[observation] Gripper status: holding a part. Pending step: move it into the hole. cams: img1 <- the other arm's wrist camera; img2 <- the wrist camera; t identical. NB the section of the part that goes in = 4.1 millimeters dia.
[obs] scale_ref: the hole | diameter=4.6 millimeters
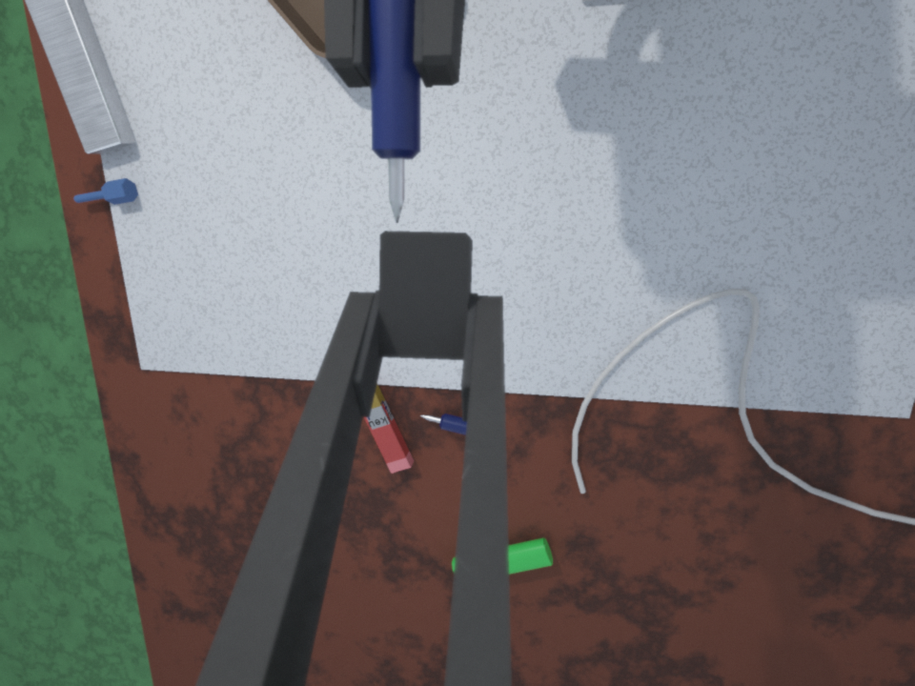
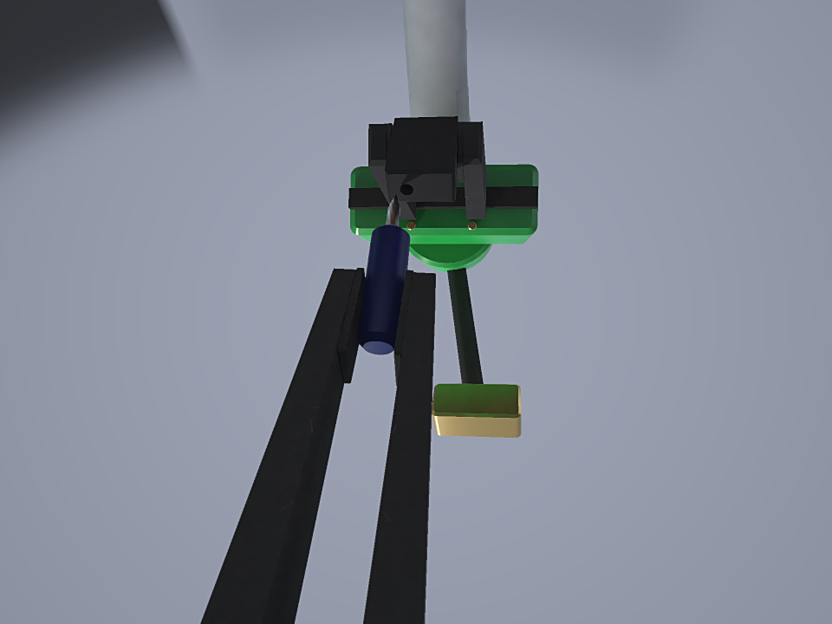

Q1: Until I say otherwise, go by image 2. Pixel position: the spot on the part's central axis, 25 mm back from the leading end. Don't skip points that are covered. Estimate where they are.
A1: [388, 255]
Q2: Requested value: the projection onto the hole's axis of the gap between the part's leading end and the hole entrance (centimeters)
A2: 0.25
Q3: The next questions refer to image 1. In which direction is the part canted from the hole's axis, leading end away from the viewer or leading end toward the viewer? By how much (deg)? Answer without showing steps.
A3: 9° away
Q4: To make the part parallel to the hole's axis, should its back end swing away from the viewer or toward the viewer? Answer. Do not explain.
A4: away
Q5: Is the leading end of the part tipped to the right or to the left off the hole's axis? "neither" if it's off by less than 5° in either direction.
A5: neither
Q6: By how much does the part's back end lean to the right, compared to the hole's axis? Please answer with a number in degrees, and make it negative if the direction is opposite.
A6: -1
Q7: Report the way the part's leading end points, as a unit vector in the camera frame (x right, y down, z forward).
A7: [-0.02, 0.97, 0.25]
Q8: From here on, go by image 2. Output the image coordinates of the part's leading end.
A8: [395, 195]
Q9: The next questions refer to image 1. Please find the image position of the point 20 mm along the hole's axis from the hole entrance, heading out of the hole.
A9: [411, 155]
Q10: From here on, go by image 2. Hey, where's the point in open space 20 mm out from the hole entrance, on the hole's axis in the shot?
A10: [400, 229]
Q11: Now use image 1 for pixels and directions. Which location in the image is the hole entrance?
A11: [409, 232]
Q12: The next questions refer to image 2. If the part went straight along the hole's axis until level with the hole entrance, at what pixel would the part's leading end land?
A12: [396, 190]
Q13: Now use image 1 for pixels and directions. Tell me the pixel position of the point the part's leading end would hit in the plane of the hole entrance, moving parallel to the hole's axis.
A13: [396, 232]
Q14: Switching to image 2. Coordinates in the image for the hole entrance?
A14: [406, 189]
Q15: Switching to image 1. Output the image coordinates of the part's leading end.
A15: [396, 222]
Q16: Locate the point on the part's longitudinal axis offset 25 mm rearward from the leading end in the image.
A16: [396, 122]
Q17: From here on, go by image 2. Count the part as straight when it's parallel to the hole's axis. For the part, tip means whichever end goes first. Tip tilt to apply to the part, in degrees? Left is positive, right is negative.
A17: -2°
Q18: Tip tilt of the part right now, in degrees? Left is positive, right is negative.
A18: +2°
